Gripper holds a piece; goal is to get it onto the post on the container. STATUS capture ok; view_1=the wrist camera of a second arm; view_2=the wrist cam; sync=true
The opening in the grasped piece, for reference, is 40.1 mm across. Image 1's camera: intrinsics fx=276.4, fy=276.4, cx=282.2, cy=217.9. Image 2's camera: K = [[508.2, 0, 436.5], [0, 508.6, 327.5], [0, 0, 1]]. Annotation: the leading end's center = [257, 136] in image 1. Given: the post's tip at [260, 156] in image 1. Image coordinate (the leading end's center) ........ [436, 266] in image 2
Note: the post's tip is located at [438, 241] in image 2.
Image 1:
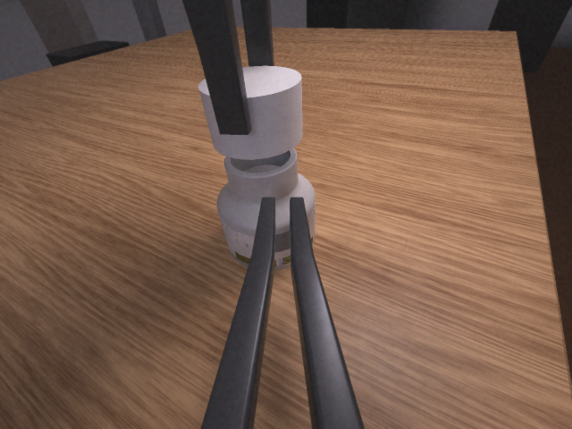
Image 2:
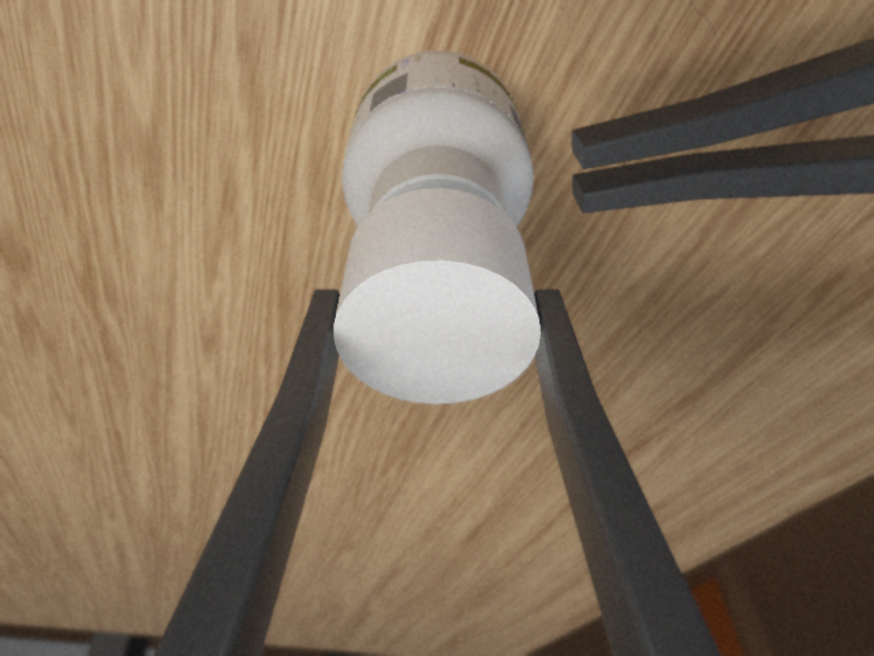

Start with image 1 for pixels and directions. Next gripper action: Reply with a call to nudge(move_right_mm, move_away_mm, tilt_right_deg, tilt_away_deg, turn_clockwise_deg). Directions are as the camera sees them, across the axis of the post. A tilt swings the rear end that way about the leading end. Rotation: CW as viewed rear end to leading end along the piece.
nudge(0.0, -0.4, 0, 0, 0)
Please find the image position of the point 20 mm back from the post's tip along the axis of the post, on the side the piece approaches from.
[255, 118]
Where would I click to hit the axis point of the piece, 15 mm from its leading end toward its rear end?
[253, 106]
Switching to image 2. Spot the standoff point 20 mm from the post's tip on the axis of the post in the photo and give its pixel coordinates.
[438, 290]
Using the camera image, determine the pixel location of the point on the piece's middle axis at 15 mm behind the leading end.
[436, 306]
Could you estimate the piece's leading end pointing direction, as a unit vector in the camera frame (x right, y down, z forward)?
[0.00, -0.71, 0.70]
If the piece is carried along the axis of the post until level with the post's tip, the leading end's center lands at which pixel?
[436, 241]
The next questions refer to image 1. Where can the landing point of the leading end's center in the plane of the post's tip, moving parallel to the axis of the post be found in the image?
[260, 155]
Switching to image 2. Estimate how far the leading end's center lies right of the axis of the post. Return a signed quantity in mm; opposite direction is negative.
-0.3
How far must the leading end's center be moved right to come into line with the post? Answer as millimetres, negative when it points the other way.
+0.3
